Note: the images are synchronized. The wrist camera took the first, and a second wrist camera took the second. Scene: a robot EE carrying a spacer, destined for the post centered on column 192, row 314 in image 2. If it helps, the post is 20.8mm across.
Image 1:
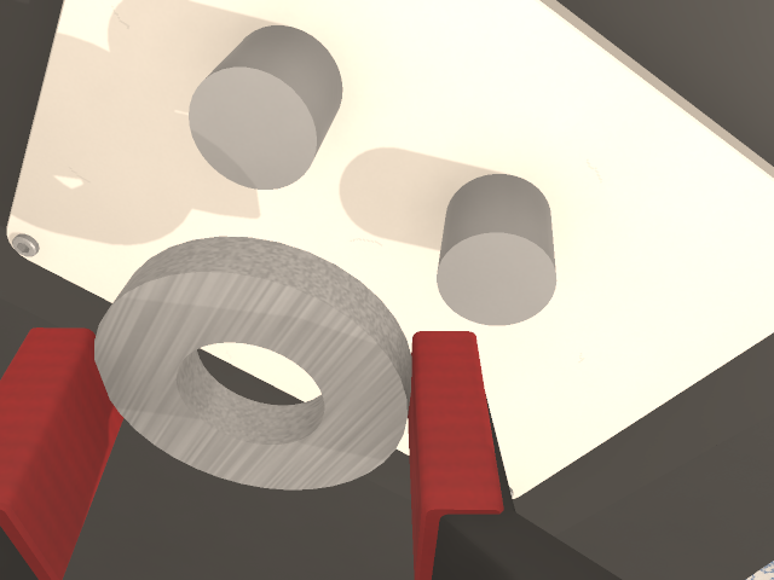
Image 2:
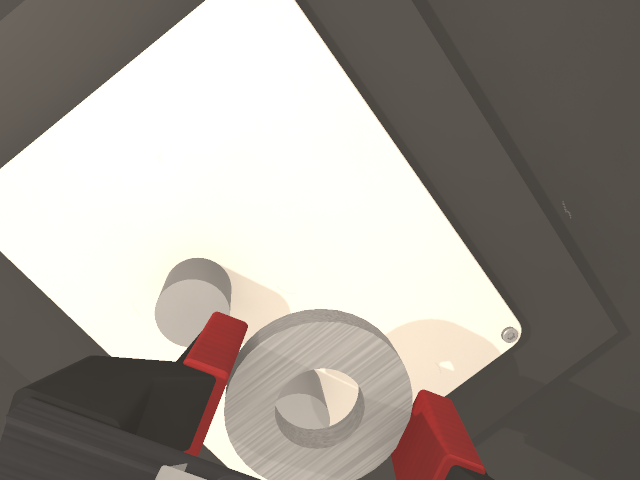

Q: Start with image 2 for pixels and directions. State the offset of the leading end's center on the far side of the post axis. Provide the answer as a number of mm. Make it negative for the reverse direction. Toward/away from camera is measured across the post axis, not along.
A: 12.3
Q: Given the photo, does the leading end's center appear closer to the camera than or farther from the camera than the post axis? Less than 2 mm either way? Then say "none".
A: farther
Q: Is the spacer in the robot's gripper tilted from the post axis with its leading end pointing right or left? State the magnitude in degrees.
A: right, 1°
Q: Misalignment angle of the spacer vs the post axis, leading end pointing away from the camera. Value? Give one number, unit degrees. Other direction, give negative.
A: 1
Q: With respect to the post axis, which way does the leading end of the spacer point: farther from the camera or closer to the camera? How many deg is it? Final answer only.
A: farther, 1°
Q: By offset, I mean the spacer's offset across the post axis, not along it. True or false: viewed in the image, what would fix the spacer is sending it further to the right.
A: False
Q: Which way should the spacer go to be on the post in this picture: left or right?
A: left
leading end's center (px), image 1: (265, 358)
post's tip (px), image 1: (495, 281)
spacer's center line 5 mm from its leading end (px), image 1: (256, 382)
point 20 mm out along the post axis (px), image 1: (493, 362)
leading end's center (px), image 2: (316, 391)
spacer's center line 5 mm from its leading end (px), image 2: (318, 402)
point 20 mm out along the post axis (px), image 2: (185, 346)
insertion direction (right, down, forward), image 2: [-0.14, -0.27, 0.95]
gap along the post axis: 24.5 mm
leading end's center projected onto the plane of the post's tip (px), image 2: (305, 347)
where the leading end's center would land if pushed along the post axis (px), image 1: (305, 263)
